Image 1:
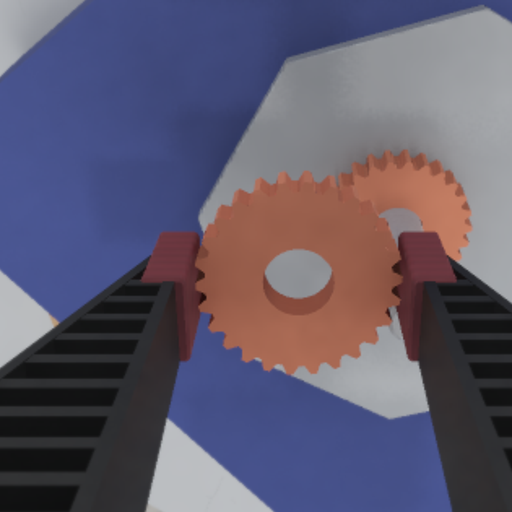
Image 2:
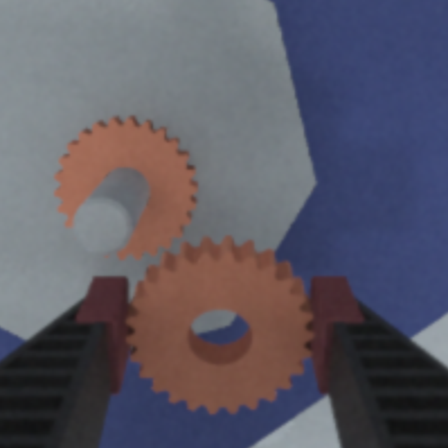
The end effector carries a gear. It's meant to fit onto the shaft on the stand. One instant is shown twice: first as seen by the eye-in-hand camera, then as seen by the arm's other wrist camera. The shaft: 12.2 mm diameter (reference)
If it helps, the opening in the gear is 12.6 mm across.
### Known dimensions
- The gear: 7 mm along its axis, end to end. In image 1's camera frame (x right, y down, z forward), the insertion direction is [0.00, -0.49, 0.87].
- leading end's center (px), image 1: [298, 266]
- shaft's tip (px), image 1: [418, 322]
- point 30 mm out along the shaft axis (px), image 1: [441, 426]
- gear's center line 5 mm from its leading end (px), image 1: [298, 277]
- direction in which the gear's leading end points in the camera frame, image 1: [-0.01, -0.34, 0.94]
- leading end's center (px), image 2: [220, 318]
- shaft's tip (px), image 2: [101, 228]
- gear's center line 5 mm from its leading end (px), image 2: [220, 331]
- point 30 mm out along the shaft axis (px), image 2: [73, 272]
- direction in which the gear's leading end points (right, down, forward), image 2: [0.01, -0.46, 0.89]
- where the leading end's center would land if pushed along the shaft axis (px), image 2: [220, 307]
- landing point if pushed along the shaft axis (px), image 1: [298, 249]

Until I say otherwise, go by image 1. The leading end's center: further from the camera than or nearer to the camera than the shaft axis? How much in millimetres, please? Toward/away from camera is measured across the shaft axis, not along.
20 mm nearer

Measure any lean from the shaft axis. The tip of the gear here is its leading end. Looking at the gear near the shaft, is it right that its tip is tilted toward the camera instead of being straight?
No

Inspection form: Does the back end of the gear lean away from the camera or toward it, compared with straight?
The back end leans 9° toward the camera.

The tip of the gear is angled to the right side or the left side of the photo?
It is angled to the left side.

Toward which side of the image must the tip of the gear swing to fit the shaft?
Right
